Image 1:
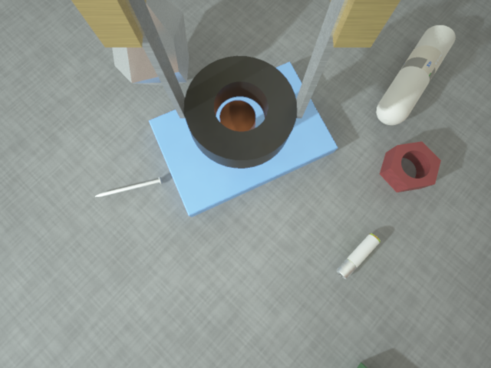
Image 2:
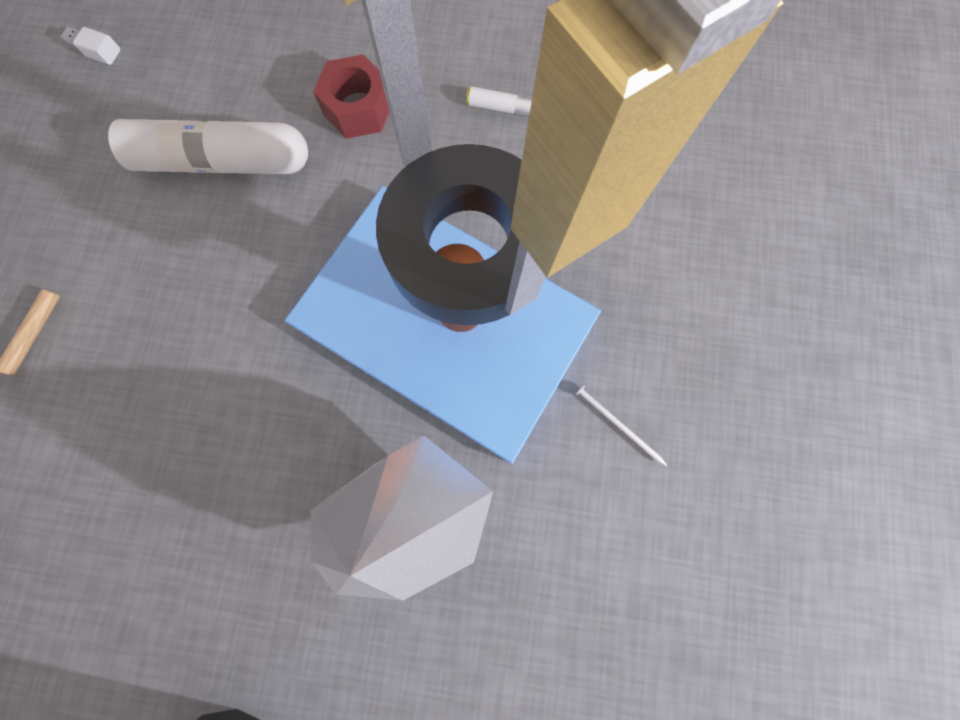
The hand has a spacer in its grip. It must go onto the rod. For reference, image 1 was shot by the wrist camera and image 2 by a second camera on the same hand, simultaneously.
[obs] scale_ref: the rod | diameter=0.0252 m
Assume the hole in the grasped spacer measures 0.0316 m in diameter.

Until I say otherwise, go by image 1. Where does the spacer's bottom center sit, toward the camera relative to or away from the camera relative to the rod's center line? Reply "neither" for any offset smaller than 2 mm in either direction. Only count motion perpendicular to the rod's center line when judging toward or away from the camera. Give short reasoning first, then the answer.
Image 1: bottom at x=240, y=119, rod at x=237, y=116
Image 2: bottom at x=468, y=246, rod at x=456, y=271
Let g be the gap along the axis, d the offset away from image 1's camera, and s the offset to the right in image 1
s ≈ 1.7 mm
In image 1 it looks -1.8 mm out along the axis: 0.43 g + 0.9 d - 0.01 s = -1.8
In image 2 it looks 9.3 mm out along the axis: 0.37 g - 0.47 d + 0.8 s = 9.3
Solving: g = 11.8 mm, d = -7.6 mm
=> toward
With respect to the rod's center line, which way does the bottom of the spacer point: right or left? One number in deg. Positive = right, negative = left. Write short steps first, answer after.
Bottom at x=240, y=119
10 mm back along its center line: x=240, y=112
If it were straight, that would be at x=240, y=112
The difference has a component of 0.7 px right
At about 1.64 px/mm, that's 0.7 / 1.64 = 0.4 mm
Its top leans asin(0.4 / 10) = 2° that way, so its bottom points left
=> -2
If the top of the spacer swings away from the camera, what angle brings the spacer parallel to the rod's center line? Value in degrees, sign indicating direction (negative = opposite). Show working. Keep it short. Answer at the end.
If it were straight, the spacer would be seen about 25° from end-on
It's seen about 25° from end-on
Its top leans 25 - 25 = 0°
=> 0
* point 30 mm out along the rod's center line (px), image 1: x=236, y=94
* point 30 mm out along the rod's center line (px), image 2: x=453, y=239
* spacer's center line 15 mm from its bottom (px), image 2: x=467, y=227
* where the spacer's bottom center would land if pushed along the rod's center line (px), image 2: x=469, y=258
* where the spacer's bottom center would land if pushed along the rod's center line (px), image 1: x=240, y=126
